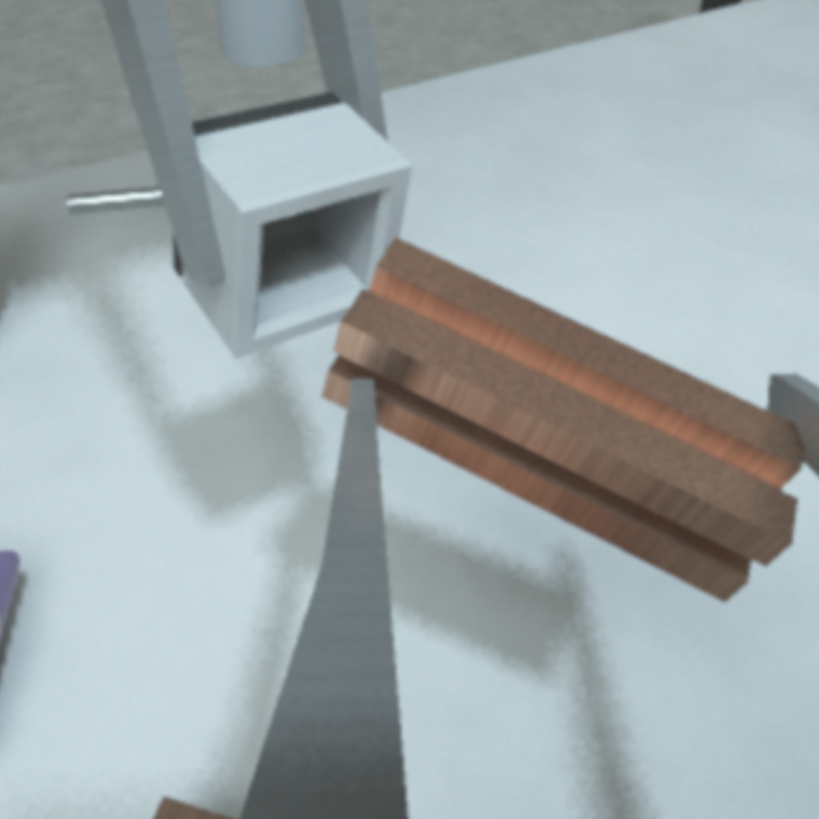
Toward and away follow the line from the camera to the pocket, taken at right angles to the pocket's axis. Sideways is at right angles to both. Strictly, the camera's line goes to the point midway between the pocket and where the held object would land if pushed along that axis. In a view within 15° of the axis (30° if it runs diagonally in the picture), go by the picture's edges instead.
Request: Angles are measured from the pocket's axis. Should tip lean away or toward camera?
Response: away
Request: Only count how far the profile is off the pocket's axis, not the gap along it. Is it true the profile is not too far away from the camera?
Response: No
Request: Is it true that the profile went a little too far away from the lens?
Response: Yes
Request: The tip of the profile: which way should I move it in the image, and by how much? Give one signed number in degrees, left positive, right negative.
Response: -23°
